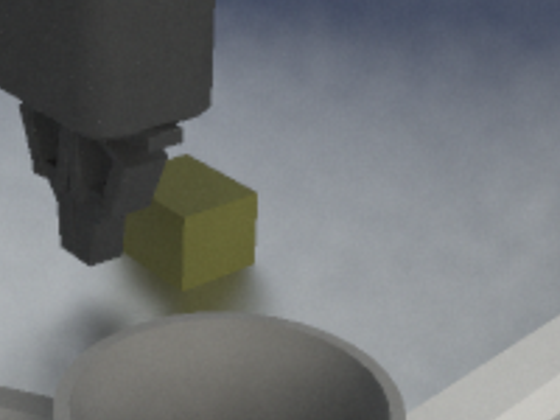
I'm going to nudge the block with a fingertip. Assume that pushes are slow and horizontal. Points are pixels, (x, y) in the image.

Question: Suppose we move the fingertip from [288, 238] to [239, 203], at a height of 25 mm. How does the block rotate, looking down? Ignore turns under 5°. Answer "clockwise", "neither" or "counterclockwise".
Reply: counterclockwise
